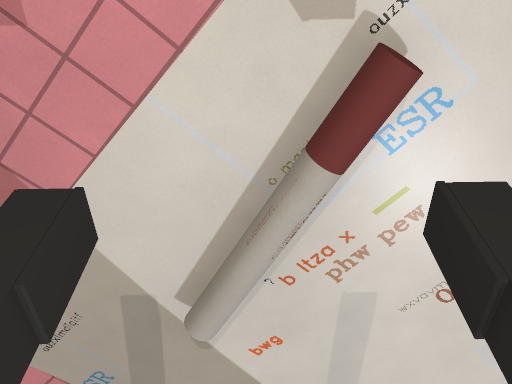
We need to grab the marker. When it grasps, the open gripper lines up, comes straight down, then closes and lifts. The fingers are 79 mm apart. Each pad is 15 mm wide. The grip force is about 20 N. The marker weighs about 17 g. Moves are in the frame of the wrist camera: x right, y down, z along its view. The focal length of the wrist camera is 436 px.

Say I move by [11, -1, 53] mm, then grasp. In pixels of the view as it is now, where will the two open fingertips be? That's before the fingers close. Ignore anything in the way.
[179, 202] and [401, 199]

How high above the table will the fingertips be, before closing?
12 mm

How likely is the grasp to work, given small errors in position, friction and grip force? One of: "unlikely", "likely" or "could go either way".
unlikely

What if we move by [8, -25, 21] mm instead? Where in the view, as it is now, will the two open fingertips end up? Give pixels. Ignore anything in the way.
[148, 122] and [426, 117]
